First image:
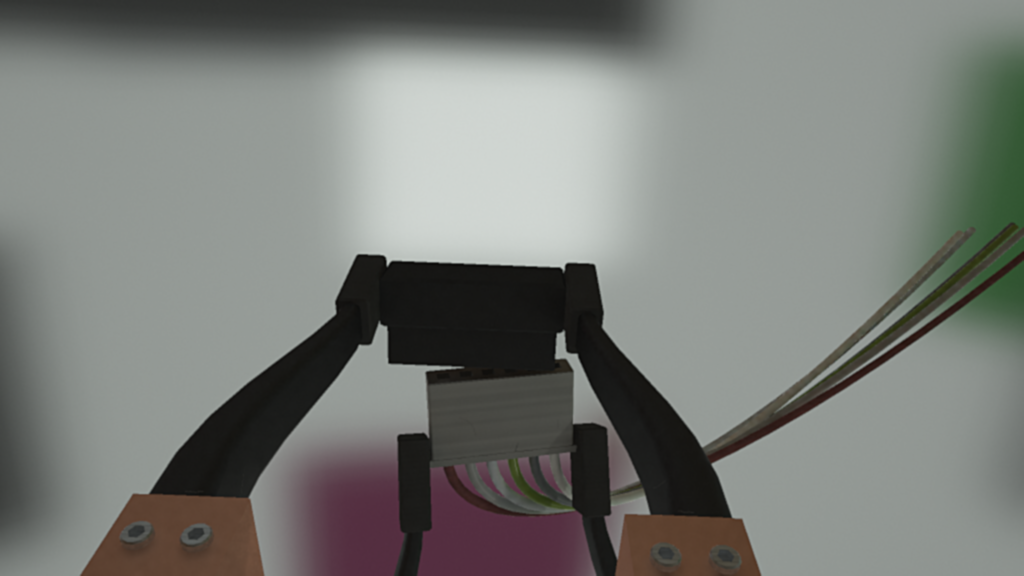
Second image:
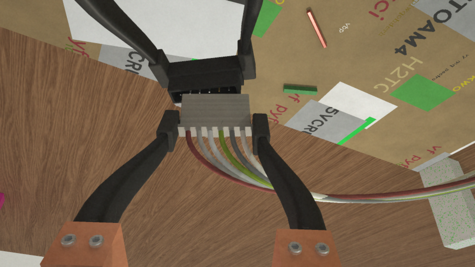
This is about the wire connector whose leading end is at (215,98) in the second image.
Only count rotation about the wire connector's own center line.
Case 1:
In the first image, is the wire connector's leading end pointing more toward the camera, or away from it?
toward

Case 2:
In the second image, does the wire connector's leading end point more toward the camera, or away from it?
away
